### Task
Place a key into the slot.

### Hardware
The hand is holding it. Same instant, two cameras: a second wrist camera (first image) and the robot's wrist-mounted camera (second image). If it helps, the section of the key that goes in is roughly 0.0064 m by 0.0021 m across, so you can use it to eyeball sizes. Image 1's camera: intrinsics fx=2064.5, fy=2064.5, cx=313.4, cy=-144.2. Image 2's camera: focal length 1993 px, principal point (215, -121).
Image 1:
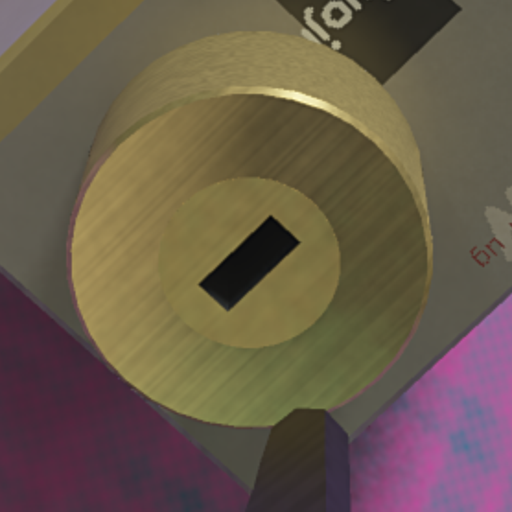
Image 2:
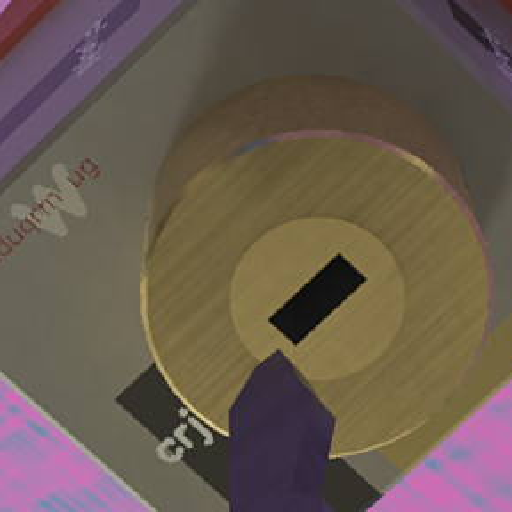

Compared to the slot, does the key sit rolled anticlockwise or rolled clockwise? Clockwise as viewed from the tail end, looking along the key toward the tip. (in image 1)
clockwise

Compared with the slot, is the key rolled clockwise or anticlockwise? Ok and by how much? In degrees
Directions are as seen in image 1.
5° clockwise

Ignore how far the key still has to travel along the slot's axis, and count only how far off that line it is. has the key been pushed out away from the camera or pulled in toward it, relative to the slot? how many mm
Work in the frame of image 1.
pushed out away from the camera, 3 mm

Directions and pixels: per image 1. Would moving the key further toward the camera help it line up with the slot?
Yes
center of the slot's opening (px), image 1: (249, 263)
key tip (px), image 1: (295, 429)
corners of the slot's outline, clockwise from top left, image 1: (197, 284), (270, 213), (301, 242), (227, 312)
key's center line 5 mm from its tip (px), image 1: (294, 471)
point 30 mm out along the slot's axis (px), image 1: (232, 490)
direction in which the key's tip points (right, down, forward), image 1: [0.00, -0.22, 0.98]
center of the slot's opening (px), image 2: (317, 299)
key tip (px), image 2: (278, 369)
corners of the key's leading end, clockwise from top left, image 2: (255, 366), (278, 348), (301, 372), (277, 390)
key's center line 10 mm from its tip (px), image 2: (283, 449)
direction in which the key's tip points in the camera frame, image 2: [0.00, -0.22, 0.98]
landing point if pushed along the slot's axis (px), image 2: (270, 257)
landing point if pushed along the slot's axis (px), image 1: (298, 306)

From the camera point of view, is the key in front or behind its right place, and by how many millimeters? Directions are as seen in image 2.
In front, 3 mm

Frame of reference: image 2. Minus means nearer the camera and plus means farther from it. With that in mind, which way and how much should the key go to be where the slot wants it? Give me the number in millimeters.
+3 mm
